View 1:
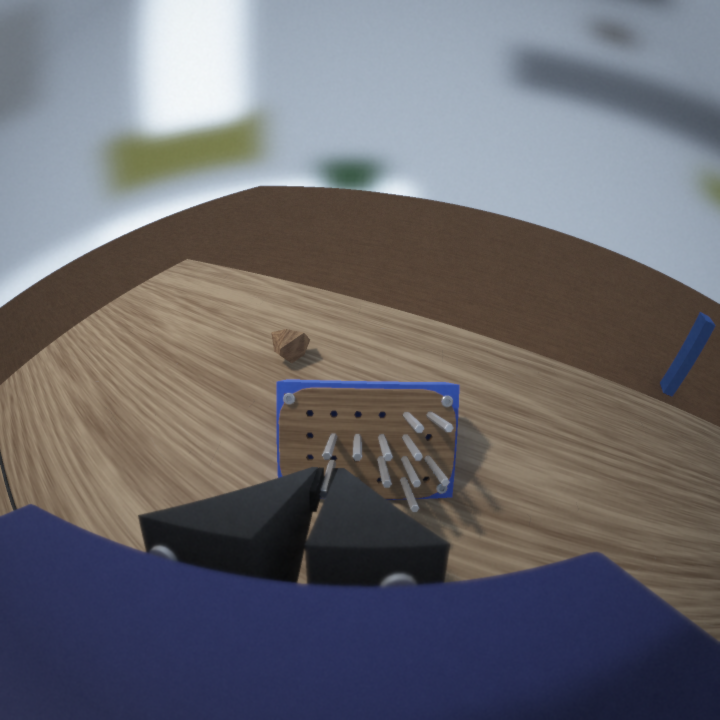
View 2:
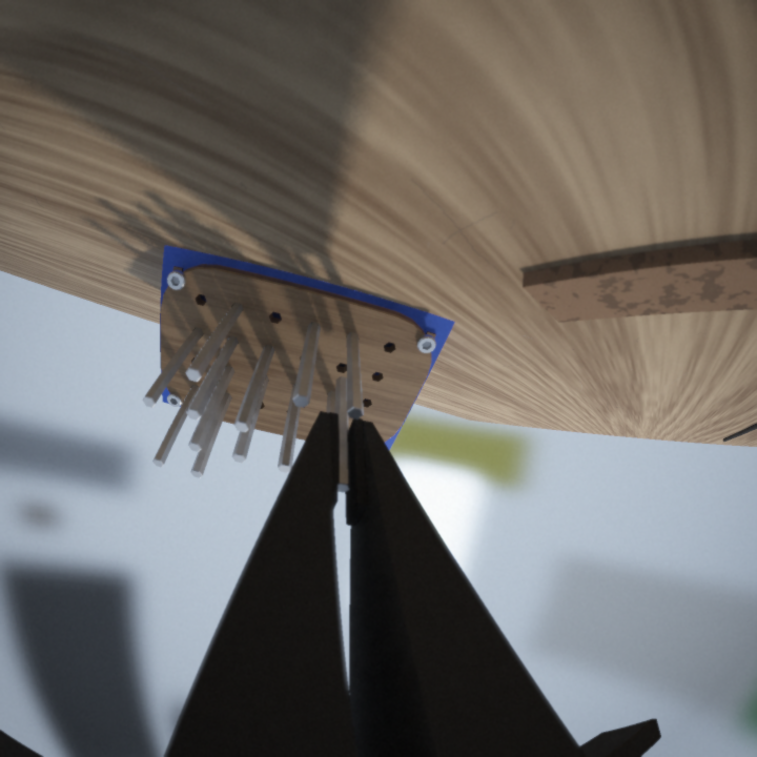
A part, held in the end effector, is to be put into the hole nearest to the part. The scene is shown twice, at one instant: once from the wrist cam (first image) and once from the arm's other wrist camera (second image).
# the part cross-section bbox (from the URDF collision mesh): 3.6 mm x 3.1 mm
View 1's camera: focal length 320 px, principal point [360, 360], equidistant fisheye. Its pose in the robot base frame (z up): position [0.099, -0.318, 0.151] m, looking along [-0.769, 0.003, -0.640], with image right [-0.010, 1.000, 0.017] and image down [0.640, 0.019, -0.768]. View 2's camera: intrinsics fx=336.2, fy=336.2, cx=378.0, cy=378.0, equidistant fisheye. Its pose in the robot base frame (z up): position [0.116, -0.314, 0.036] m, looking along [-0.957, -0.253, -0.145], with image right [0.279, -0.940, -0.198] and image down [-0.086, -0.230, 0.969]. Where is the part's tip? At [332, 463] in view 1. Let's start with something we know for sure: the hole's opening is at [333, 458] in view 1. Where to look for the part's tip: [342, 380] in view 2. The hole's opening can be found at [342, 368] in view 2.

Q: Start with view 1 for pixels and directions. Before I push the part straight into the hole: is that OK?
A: Yes. It's lined up and straight, so slide it straight in.
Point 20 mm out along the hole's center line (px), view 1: [329, 472]
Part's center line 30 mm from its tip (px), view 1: [325, 486]
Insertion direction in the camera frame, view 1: [0.00, 0.02, 1.00]
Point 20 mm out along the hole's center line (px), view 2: [341, 411]
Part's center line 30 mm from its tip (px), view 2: [341, 460]
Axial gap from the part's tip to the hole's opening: 6.8 mm
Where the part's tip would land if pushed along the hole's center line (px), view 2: [342, 367]
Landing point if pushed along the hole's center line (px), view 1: [333, 458]
